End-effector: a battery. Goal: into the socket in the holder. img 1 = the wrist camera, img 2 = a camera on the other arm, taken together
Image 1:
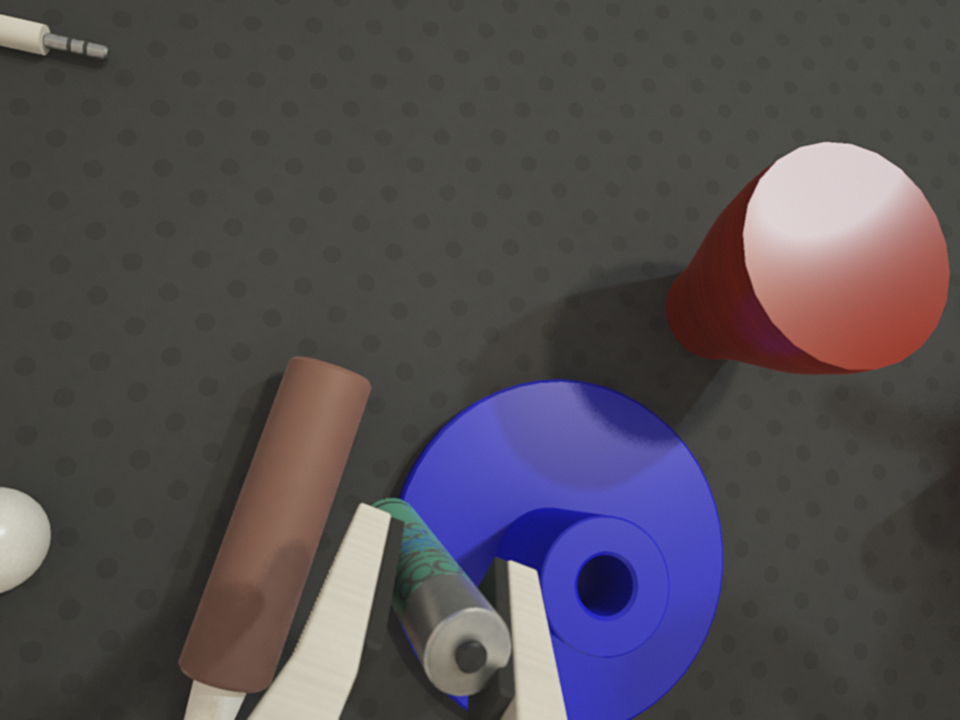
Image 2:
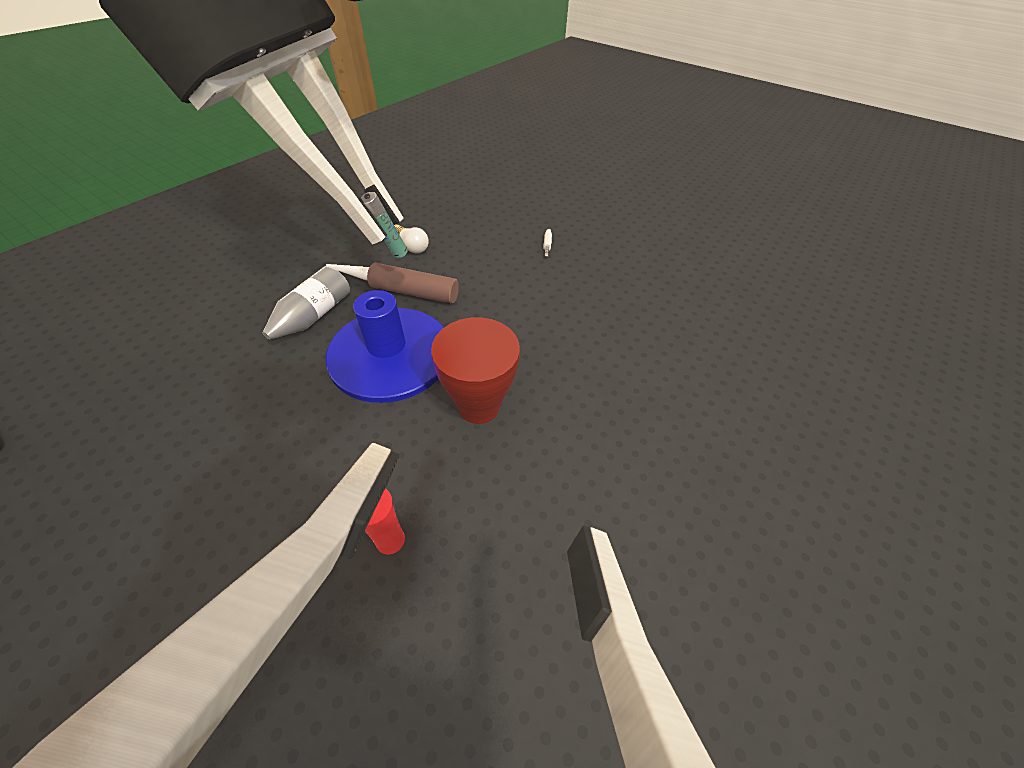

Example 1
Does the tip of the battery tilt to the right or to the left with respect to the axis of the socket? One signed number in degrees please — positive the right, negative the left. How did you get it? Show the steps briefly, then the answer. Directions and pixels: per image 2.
Tip at (400, 252)
30 mm back along its center line: (379, 216)
If it were straight, that would be at (392, 211)
The difference has a component of 14.1 px to the left
At about 1.65 px/mm, that's 14.1 / 1.65 = 8.5 mm
Its tail end leans asin(8.5 / 30) = 16° that way, so its tip points to the right
=> 16

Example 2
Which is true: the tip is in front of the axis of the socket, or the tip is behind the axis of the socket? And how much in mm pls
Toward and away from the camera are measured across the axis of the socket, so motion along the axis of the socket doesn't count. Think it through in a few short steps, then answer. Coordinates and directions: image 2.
Image 2: tip at (400, 252), socket at (374, 303)
Image 1: tip at (387, 527), socket at (606, 586)
Let g be the gap along the axis, d the offset away from image 2's camera, and s the offset to the right in image 2
s ≈ 23.9 mm
In image 2 it looks 28.6 mm out along the axis: 0.78 g + 0.63 d - 0.03 s = 28.6
In image 1 it looks -37.4 mm out along the axis: 0.39 g - 0.73 d - 0.56 s = -37.4
Solving: g = 7.7 mm, d = 37.0 mm
=> Behind, 37.0 mm

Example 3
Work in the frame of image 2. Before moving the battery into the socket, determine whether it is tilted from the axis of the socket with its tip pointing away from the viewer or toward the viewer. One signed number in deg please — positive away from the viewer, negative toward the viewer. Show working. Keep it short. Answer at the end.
If it were straight, the battery would be seen about 56° from end-on
It's seen about 54° from end-on
Its tail end leans 56 - 54 = 2° toward the viewer, so its tip points away from the viewer
=> 2

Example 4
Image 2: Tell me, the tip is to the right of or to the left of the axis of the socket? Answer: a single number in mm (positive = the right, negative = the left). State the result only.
23.9
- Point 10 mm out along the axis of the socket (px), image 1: (628, 594)
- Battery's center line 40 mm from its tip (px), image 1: (458, 637)
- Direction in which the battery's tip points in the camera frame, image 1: [-0.33, -0.11, 0.94]
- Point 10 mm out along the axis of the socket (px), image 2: (370, 290)
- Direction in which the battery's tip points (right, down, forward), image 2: [0.23, 0.50, 0.84]
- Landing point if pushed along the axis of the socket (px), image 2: (402, 262)
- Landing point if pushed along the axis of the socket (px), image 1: (383, 524)
